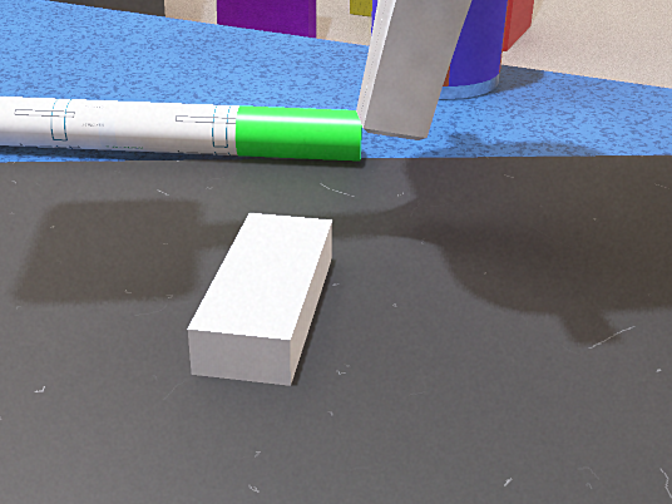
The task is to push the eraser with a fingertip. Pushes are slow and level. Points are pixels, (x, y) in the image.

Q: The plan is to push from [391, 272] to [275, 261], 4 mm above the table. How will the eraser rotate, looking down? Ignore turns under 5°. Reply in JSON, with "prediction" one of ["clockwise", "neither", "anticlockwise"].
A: {"prediction": "anticlockwise"}
